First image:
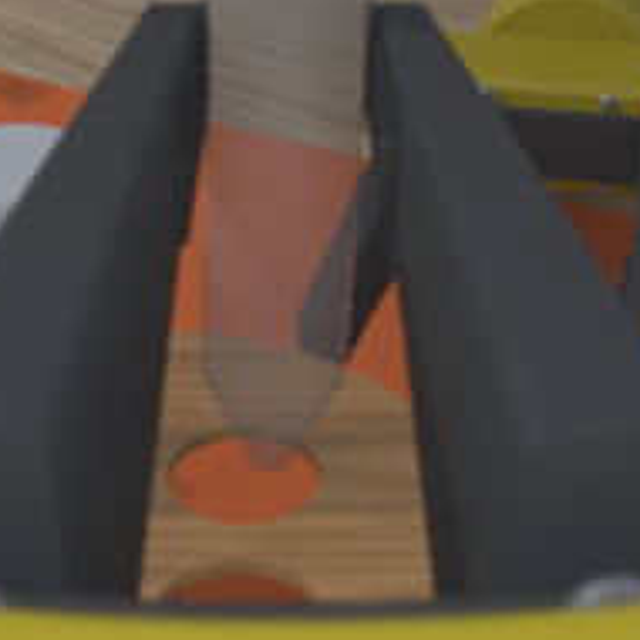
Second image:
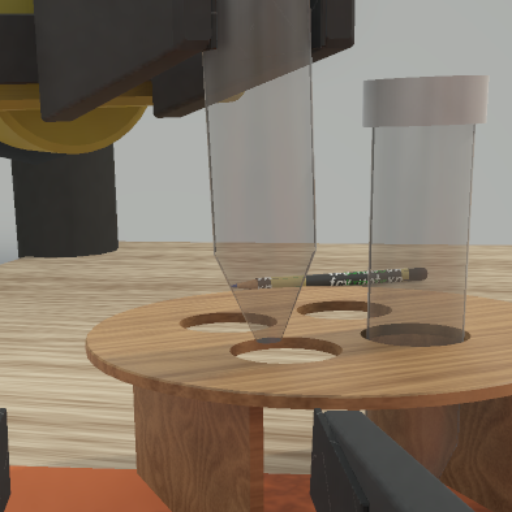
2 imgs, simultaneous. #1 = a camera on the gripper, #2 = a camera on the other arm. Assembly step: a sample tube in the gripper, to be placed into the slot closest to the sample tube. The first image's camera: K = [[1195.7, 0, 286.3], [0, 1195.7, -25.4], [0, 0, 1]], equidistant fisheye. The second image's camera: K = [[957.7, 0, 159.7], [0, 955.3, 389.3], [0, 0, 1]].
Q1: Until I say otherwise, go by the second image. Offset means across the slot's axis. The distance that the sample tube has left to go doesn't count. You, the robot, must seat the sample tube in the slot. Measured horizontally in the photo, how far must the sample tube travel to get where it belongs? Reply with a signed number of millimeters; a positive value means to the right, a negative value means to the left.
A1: +3.8 mm
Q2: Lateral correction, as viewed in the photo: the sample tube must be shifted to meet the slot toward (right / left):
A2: Right
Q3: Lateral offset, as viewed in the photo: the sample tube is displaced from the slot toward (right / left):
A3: Left
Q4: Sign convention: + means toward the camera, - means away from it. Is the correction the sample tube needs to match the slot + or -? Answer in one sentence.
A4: The correction is -.
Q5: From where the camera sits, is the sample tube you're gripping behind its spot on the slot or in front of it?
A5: In front
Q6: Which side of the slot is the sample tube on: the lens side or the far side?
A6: the lens side
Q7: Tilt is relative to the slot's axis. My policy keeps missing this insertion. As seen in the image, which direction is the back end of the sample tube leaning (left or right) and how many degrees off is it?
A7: Left, 2 degrees
